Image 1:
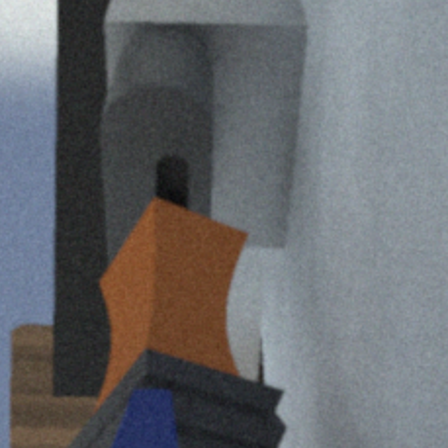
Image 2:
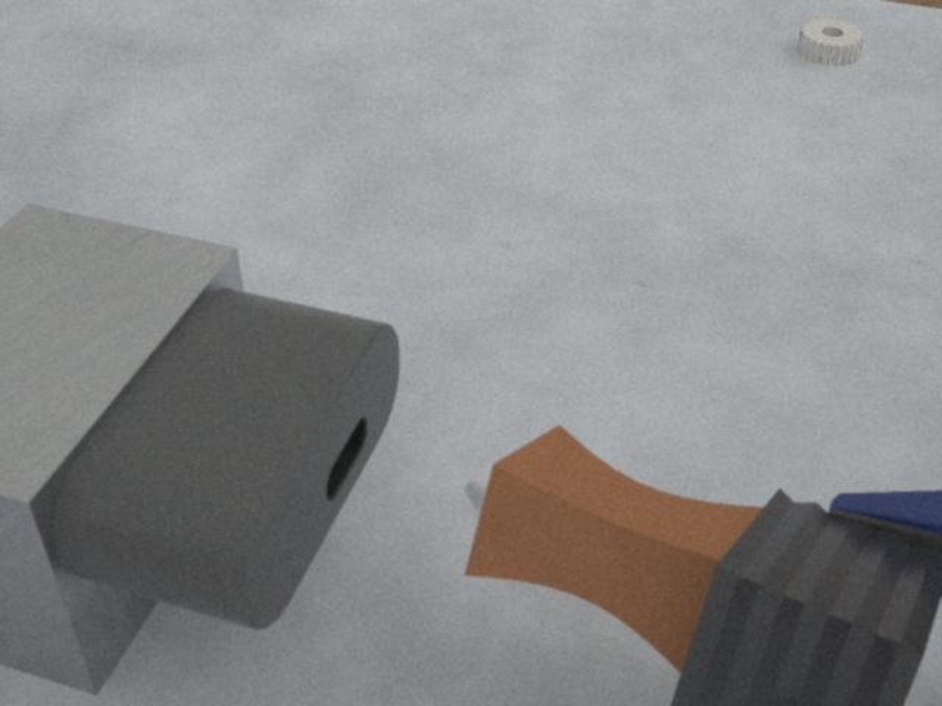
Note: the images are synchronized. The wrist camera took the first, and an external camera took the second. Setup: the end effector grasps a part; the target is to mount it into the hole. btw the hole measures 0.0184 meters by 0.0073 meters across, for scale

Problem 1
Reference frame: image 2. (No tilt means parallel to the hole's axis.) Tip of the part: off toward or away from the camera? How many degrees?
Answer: Away, 7.6°

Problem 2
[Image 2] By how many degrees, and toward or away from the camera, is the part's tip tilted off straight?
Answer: 7.6 degrees, away from the camera.

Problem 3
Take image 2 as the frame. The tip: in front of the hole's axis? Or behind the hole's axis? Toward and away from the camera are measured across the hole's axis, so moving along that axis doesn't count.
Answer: Behind

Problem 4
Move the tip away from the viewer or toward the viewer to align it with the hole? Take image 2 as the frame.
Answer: Toward

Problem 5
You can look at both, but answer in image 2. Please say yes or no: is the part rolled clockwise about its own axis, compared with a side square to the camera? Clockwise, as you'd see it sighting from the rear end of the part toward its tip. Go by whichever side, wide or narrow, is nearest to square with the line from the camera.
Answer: No

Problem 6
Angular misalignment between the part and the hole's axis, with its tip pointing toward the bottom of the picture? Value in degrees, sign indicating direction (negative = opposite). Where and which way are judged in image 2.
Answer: -8.7

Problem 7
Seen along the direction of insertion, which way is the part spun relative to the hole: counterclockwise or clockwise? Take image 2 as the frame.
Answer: It's spun clockwise.

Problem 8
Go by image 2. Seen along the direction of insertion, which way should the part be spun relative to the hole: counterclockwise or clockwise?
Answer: It should be spun counterclockwise.

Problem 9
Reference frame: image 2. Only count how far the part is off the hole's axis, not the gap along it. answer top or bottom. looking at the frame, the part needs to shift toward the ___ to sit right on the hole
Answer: bottom

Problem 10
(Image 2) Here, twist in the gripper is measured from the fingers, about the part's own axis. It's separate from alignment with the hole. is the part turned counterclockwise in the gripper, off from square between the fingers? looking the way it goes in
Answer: no

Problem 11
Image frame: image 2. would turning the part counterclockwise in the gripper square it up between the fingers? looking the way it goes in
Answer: yes
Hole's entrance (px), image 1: (172, 189)
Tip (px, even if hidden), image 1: (172, 233)
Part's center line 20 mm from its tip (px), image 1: (168, 304)
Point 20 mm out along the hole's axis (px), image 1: (168, 235)
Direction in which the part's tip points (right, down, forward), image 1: [0.02, -0.73, 0.68]
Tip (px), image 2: (477, 480)
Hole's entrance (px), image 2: (347, 458)
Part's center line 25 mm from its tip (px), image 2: (602, 534)
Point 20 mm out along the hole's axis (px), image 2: (450, 484)
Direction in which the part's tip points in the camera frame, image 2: [-0.86, -0.33, 0.38]
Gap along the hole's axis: 23.9 mm
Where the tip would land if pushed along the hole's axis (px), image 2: (355, 450)
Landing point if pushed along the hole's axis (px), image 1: (177, 177)

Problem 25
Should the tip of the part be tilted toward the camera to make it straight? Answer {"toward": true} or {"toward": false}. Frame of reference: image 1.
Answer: {"toward": false}

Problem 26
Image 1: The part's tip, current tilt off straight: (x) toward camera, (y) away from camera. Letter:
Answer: x
